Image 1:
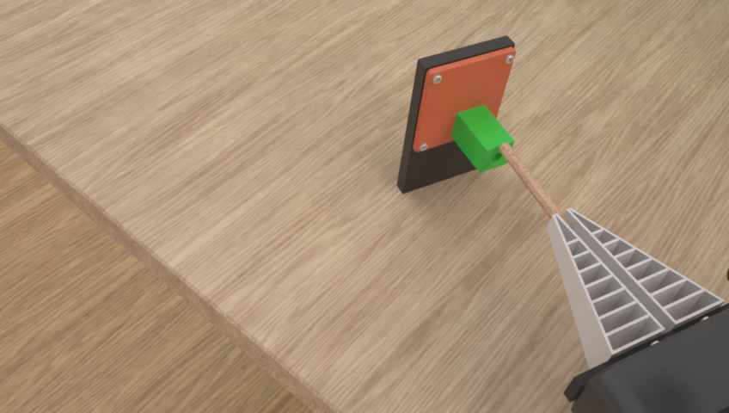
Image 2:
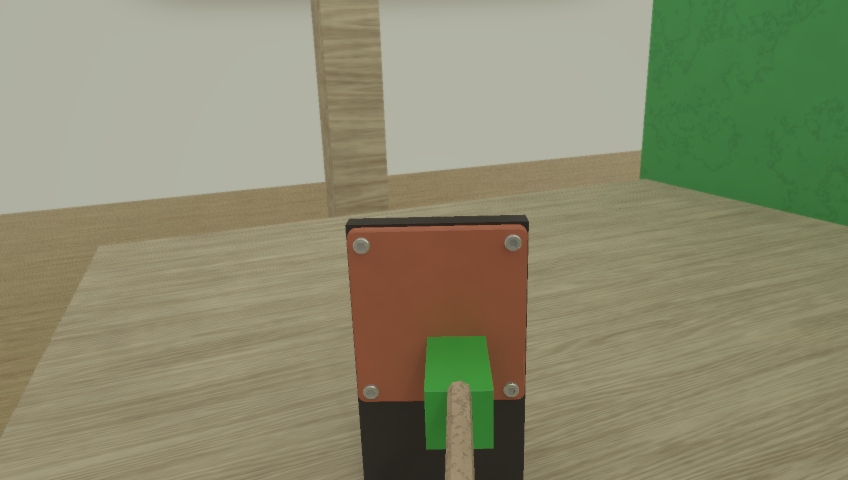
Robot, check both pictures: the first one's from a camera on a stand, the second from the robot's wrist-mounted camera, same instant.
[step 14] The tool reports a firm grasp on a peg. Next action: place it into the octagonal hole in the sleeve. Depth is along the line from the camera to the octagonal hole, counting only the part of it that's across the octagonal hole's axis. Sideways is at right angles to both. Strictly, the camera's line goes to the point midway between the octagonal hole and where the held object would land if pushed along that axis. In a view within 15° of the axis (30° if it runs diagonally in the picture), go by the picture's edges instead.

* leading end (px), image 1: (503, 146)
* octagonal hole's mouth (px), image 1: (497, 157)
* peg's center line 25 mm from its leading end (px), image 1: (524, 173)
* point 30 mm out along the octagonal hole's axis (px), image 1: (522, 189)
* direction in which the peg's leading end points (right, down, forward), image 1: [-0.42, -0.74, 0.53]
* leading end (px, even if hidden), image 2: (459, 390)
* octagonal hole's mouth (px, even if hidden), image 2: (459, 420)
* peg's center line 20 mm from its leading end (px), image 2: (459, 431)
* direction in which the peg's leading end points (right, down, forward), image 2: [0.04, -0.31, 0.95]
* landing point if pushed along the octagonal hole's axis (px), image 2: (459, 386)
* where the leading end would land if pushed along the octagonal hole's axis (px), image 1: (501, 144)

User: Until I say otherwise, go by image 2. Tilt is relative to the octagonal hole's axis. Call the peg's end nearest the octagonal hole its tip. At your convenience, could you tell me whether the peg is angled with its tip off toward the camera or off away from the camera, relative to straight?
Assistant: Toward

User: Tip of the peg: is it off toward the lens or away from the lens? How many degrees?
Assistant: Toward the lens, 2°

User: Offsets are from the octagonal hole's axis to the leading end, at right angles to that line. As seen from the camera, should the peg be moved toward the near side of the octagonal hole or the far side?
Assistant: far

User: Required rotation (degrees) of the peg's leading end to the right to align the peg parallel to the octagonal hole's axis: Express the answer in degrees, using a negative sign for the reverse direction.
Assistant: -1
